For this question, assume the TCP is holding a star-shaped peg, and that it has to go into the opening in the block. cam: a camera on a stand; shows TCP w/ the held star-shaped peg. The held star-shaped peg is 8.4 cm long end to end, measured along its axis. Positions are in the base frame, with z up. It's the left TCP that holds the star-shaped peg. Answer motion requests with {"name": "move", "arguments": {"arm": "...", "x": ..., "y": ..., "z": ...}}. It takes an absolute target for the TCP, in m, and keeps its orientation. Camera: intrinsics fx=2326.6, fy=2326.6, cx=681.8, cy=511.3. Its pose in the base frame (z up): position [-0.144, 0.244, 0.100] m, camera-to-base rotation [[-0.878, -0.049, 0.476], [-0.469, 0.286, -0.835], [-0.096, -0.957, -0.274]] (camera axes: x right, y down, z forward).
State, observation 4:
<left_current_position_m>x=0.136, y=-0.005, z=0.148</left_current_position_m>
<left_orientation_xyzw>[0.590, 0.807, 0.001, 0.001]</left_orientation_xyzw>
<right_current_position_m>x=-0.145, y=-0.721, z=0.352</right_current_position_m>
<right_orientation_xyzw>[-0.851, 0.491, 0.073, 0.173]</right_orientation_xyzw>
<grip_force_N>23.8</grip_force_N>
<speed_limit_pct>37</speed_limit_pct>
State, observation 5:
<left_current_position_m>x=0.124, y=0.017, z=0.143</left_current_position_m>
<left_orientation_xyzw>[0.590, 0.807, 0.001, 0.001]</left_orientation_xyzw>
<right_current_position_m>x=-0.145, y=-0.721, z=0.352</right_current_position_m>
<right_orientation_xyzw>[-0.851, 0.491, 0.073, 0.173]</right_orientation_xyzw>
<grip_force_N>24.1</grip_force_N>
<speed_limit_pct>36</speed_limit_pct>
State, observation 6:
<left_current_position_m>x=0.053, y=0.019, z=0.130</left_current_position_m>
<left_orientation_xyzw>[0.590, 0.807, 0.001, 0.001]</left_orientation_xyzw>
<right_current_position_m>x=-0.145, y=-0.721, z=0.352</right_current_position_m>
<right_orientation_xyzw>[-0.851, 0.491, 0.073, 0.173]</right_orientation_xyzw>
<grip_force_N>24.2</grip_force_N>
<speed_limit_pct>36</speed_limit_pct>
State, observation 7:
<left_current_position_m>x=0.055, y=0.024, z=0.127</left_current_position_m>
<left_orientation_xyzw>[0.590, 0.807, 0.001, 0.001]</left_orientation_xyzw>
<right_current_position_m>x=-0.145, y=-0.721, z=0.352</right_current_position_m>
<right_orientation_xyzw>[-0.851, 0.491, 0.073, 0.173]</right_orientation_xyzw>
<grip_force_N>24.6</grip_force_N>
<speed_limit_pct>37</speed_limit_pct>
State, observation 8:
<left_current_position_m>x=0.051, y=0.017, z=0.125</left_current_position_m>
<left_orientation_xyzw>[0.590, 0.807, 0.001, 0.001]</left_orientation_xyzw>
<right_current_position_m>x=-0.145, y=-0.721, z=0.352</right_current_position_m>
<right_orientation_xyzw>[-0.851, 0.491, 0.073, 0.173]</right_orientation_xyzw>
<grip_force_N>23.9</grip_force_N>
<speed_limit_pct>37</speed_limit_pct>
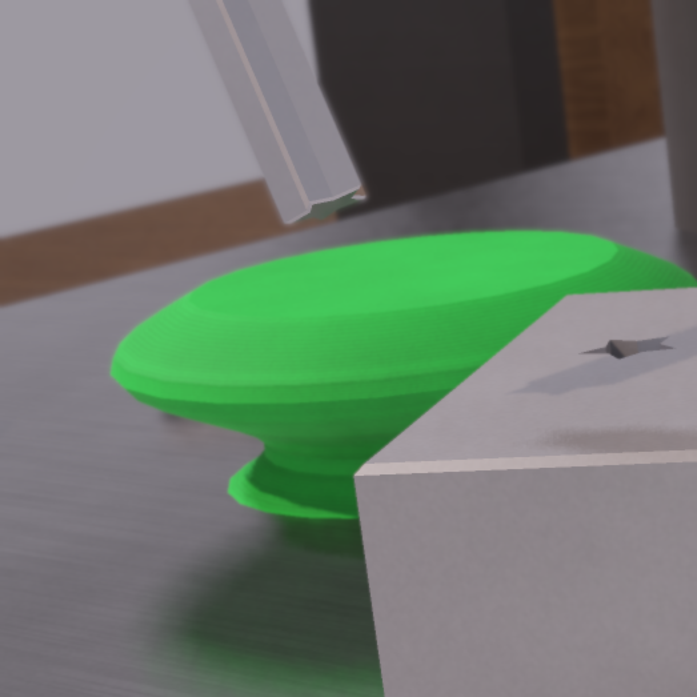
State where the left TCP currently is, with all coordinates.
x=0.051, y=0.017, z=0.125
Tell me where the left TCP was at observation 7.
x=0.055, y=0.024, z=0.127
